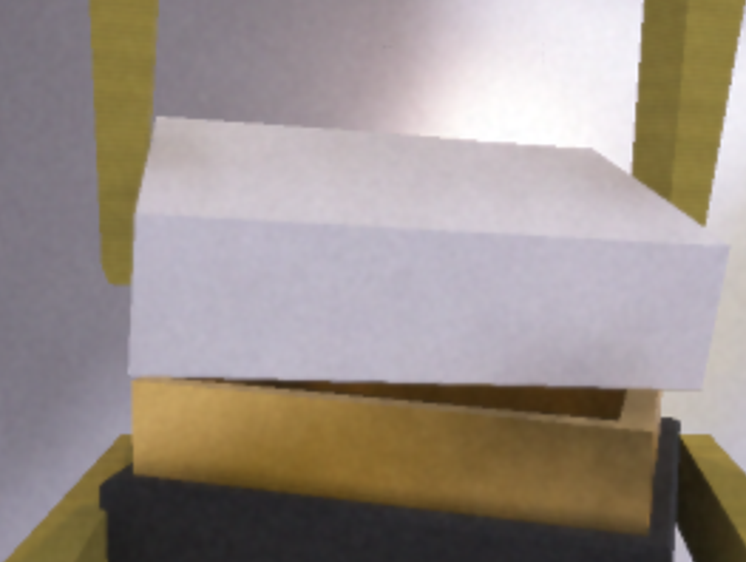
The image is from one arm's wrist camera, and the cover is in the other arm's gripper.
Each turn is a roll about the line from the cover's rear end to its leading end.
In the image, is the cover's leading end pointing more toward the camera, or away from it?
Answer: away
